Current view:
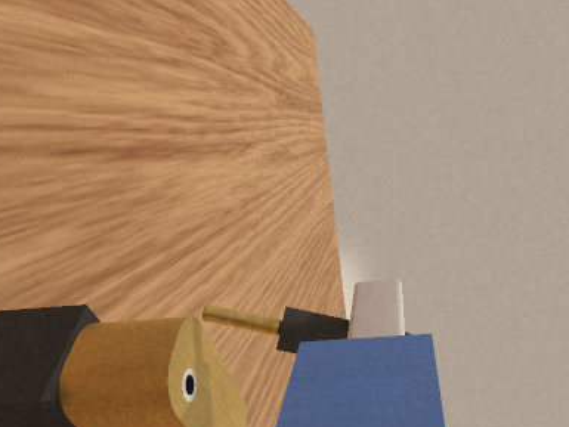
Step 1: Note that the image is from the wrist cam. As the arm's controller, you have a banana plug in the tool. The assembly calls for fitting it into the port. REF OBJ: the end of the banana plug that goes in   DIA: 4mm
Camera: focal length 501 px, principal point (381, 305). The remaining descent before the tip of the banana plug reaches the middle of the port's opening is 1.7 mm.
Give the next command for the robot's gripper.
Swing the banana plug's back end 15° toward the top of the picture and 15° nearer to the camera, pivoting on its tip. Shift the banana plug 16.2 mm toward the bottom of the picture and 5.5 mm nearer to the camera. Then slide it straight in.
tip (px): (203, 312)
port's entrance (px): (189, 384)
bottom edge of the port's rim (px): (190, 395)
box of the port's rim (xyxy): [184, 374, 194, 395]
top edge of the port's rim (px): (189, 374)
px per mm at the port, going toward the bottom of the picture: 4.6
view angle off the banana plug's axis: 82°
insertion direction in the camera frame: [-1.00, 0.07, 0.05]
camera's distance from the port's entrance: 11.9 cm
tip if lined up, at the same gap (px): (197, 384)
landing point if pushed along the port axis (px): (196, 312)
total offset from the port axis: 17.1 mm
